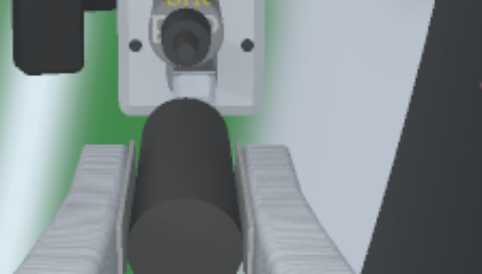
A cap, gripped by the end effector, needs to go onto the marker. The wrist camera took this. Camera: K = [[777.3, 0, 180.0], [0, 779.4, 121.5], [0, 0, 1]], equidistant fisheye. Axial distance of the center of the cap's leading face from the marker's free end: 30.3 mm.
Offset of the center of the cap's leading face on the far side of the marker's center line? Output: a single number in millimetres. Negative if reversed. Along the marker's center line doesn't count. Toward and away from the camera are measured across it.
8
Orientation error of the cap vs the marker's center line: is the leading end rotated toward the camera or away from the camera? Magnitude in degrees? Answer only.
0.0 deg
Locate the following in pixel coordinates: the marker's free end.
(186, 51)
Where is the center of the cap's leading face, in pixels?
(185, 138)
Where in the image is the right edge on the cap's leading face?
(228, 138)
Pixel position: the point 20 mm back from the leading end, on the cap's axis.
(185, 183)
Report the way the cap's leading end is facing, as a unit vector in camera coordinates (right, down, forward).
[0.01, -0.36, 0.93]
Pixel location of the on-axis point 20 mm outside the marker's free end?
(186, 79)
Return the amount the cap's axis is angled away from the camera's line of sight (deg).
22.3
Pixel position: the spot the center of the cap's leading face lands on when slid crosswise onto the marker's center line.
(186, 96)
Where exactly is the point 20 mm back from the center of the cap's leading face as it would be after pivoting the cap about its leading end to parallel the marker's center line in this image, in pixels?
(185, 183)
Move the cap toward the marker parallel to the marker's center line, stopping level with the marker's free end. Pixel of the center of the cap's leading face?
(185, 87)
